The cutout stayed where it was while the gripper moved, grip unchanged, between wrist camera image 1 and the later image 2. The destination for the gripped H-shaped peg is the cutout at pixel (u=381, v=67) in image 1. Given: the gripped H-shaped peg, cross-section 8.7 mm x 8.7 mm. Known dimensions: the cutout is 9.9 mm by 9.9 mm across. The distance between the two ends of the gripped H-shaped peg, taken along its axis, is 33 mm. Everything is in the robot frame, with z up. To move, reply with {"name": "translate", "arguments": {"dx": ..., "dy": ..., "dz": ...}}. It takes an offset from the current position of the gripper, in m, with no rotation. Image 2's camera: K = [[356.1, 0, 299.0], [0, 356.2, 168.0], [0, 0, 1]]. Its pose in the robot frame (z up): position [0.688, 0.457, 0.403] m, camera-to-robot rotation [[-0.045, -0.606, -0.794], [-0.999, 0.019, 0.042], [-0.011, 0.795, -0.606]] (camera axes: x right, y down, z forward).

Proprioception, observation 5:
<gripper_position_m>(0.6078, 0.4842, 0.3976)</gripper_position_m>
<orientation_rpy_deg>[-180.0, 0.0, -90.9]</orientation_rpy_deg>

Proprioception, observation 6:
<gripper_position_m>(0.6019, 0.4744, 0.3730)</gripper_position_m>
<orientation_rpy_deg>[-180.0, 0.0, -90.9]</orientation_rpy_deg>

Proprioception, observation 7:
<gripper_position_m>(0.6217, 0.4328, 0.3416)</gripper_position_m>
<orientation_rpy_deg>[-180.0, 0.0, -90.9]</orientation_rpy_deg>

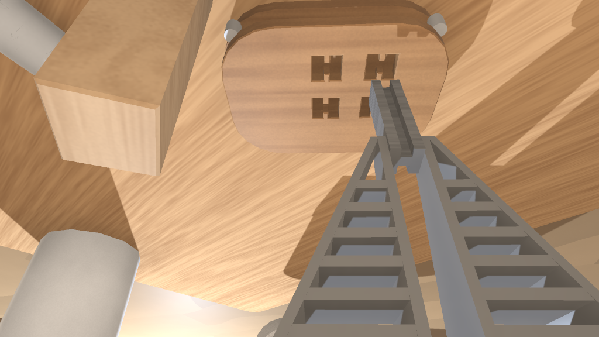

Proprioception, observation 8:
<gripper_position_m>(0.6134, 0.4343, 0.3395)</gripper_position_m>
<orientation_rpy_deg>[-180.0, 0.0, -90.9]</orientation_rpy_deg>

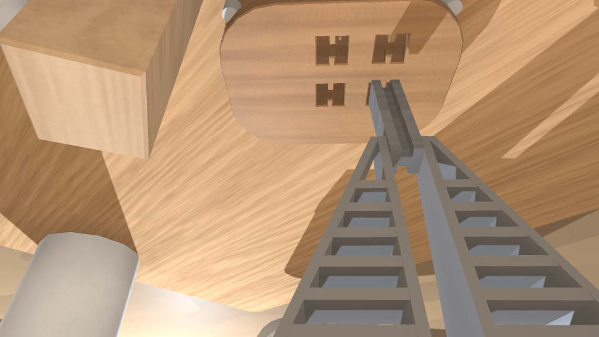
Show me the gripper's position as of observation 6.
(0.6019, 0.4744, 0.3730)
